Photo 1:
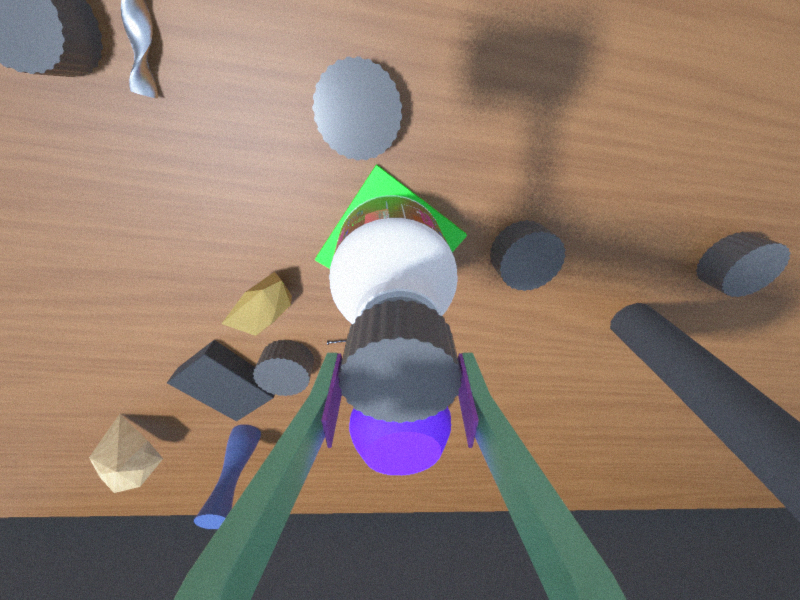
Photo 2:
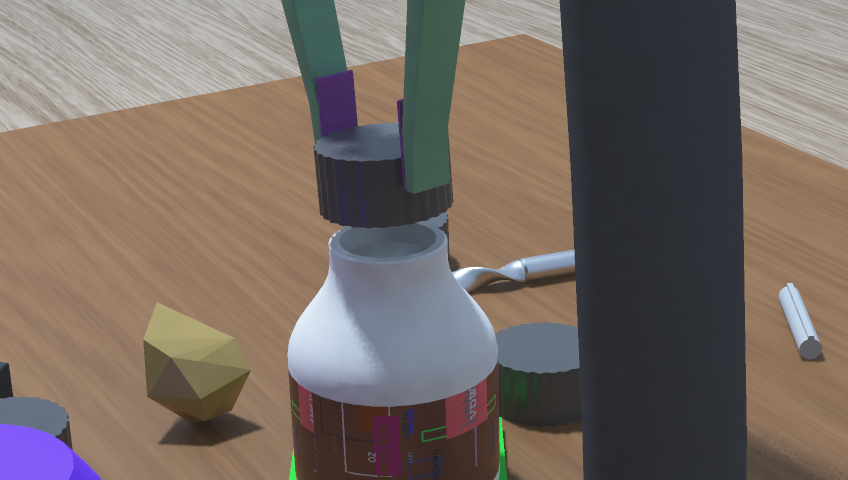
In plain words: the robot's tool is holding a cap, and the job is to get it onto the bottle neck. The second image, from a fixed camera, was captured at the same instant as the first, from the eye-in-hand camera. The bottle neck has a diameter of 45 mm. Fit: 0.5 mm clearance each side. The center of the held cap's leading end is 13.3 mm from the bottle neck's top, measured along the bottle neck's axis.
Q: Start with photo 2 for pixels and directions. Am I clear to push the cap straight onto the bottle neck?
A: No. Swing the cap's rear end 2° to the right and 3° toward the viewer, pivoting on its leading end. Then push it straight on.
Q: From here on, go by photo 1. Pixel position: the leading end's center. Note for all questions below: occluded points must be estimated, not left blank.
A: x=400, y=343
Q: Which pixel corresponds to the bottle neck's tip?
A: x=398, y=326
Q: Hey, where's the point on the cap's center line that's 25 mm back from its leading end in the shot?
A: x=400, y=384
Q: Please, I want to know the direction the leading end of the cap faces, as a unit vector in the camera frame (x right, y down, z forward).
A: [0.00, -0.55, 0.84]
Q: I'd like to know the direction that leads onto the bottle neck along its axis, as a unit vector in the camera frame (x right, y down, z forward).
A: [-0.07, -0.55, 0.83]
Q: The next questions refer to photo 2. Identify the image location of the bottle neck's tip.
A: x=387, y=238
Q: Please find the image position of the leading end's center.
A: x=386, y=206
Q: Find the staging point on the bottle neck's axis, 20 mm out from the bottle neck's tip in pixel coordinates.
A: x=385, y=189
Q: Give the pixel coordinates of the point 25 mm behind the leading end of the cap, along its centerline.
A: x=381, y=142
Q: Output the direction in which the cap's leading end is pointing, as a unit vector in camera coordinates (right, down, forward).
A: [0.07, 0.94, 0.33]
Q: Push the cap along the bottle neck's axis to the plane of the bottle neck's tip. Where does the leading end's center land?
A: x=387, y=238
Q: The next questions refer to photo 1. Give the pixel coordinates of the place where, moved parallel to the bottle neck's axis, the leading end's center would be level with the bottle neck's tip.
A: x=398, y=326
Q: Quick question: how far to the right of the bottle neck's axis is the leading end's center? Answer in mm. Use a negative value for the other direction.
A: -0.2
